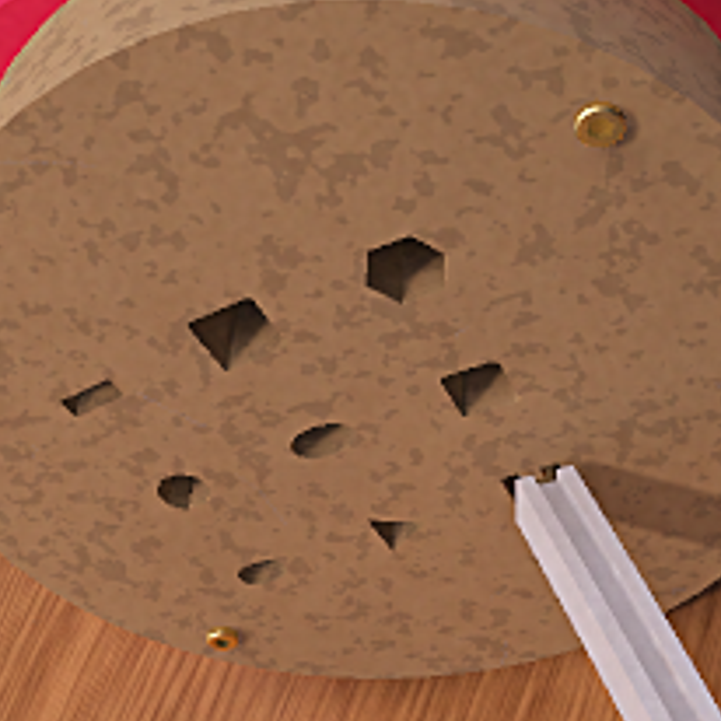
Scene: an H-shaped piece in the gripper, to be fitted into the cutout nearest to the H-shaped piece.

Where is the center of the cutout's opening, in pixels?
(540, 490)
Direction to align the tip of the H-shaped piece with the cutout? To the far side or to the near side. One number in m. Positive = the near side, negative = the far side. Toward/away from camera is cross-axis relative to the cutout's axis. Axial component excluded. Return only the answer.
-0.004
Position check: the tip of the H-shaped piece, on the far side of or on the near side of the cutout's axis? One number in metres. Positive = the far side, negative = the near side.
-0.004
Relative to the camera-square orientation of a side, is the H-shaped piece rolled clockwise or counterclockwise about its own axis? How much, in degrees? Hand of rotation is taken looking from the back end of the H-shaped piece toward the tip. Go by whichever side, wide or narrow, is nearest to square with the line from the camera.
22° clockwise
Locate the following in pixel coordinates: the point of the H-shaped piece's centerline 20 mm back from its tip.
(604, 597)
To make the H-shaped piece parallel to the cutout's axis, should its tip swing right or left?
Right
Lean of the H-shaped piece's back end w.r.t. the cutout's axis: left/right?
Right
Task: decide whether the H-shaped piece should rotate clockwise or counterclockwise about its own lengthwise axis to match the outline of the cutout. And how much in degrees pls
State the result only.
23° counterclockwise
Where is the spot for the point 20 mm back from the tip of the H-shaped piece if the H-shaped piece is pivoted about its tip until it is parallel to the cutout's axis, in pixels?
(551, 612)
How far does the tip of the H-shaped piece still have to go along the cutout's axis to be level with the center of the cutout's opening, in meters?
0.004 m
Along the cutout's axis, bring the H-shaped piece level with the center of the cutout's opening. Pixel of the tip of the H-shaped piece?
(542, 473)
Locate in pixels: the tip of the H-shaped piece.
(544, 493)
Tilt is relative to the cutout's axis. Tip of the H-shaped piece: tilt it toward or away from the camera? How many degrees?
Toward, 3°
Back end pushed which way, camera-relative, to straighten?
Away from the camera.
